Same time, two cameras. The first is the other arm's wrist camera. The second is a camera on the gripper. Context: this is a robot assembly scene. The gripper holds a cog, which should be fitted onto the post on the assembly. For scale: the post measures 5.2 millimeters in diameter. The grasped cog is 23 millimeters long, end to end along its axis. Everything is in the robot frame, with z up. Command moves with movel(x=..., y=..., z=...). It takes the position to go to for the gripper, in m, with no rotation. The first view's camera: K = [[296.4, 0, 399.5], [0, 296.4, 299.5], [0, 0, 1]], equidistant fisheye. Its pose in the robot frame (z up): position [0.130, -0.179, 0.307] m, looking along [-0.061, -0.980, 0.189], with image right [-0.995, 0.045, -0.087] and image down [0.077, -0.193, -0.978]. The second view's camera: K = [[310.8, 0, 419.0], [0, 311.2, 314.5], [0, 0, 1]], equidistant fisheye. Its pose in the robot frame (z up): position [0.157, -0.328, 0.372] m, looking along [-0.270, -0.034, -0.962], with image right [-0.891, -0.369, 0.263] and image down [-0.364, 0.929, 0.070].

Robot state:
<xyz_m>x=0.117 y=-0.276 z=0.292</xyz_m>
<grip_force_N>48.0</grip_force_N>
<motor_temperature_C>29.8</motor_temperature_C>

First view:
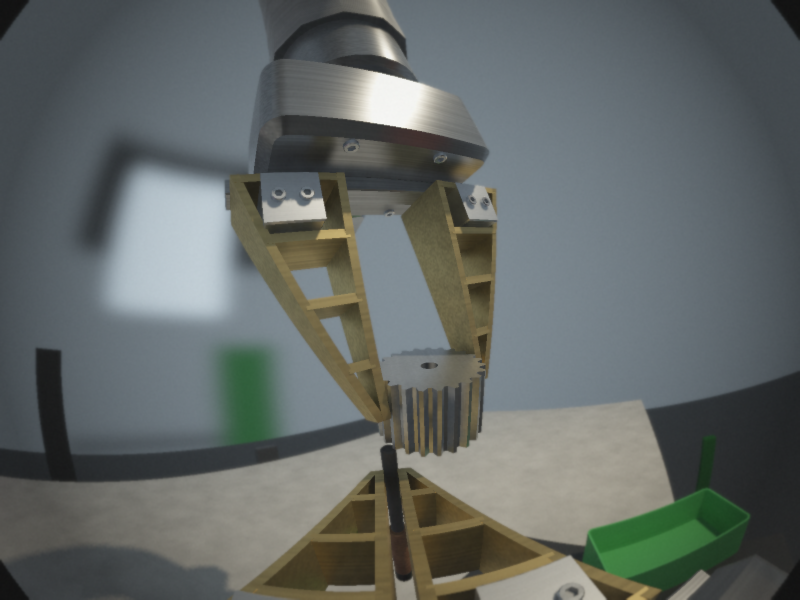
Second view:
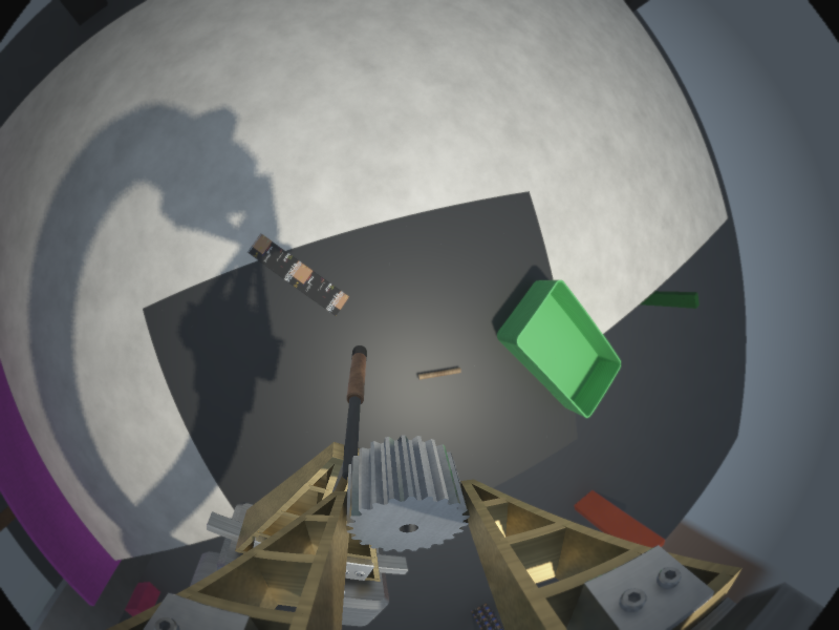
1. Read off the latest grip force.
48.0 N

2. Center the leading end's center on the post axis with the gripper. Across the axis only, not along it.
movel(x=0.132, y=-0.266, z=0.288)
